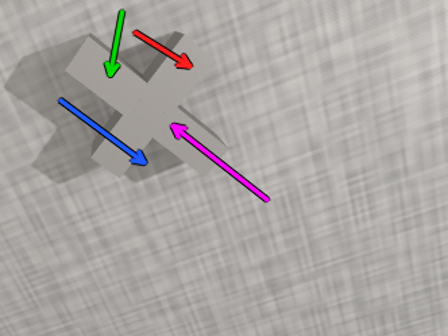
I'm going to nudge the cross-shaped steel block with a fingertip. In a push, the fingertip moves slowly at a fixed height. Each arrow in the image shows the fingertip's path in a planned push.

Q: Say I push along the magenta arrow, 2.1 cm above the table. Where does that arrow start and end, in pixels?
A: From [267, 199] to [173, 125]

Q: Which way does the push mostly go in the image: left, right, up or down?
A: left

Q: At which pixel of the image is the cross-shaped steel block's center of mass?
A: [147, 105]

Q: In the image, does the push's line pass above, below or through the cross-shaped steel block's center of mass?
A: Through it

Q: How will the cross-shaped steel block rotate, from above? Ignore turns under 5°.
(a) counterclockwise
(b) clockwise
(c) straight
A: c
